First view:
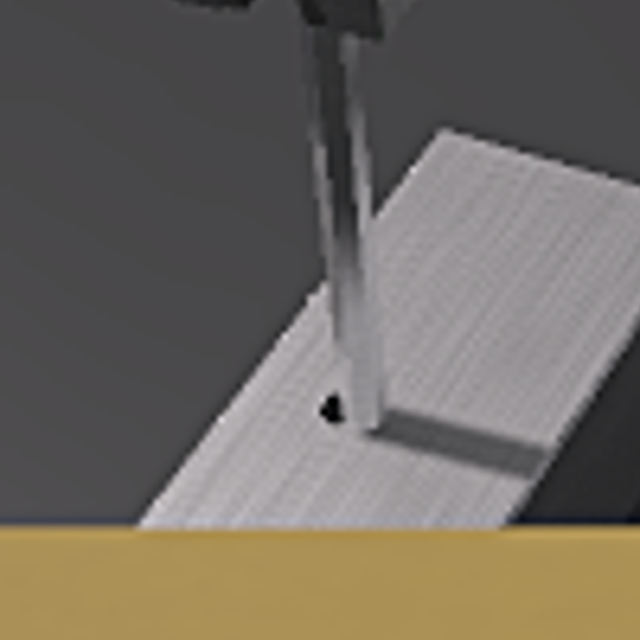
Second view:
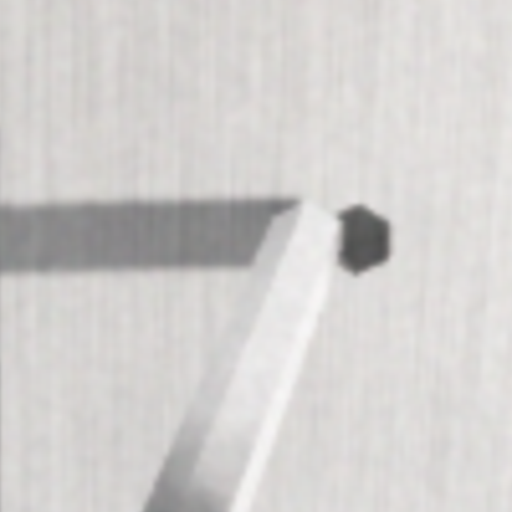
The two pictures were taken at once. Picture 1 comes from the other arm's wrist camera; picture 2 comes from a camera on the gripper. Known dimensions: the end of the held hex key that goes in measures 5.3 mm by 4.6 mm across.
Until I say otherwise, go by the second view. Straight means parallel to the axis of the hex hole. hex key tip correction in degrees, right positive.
-6.5

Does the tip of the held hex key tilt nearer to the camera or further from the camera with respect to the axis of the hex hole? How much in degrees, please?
1.8° nearer

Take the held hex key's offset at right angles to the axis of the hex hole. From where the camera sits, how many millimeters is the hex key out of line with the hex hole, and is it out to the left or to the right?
3.5 mm, to the left

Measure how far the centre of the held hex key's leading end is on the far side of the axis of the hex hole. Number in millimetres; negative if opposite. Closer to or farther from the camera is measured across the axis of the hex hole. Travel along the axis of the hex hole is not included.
-0.4
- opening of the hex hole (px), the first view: (342, 408)
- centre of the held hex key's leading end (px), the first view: (366, 416)
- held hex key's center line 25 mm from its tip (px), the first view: (351, 269)
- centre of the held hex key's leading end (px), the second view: (307, 234)
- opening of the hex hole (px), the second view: (357, 239)
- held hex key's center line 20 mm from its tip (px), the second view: (263, 342)
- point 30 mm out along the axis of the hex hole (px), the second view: (355, 402)
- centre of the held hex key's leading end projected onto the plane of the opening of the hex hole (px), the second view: (307, 233)
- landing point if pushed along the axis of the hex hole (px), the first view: (366, 419)
